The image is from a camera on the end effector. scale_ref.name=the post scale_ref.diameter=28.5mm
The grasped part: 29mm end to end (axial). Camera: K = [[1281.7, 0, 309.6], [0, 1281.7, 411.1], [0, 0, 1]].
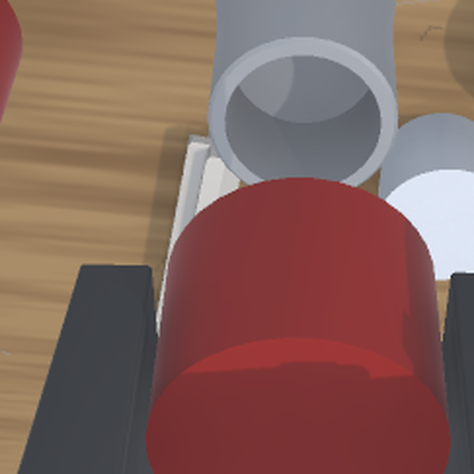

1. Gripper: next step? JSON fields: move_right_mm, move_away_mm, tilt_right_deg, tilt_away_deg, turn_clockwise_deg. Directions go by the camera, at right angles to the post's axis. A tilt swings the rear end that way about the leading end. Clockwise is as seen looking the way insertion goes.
{"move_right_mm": -0.2, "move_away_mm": 0.0, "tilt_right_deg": 0, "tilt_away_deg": 0, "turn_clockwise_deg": 0}
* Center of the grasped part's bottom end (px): x=300, y=286
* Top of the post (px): x=303, y=125
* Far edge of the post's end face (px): x=301, y=199
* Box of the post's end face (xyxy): [211, 42, 394, 199]
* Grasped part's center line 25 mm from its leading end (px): x=298, y=427
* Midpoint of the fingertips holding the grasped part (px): x=300, y=343
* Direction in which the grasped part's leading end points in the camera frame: [0.01, -0.72, 0.70]
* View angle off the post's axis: 33°
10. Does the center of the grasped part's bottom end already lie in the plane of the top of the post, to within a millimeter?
No
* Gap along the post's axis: 37.2 mm
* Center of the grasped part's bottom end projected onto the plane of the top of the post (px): x=304, y=125
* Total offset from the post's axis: 0.2 mm
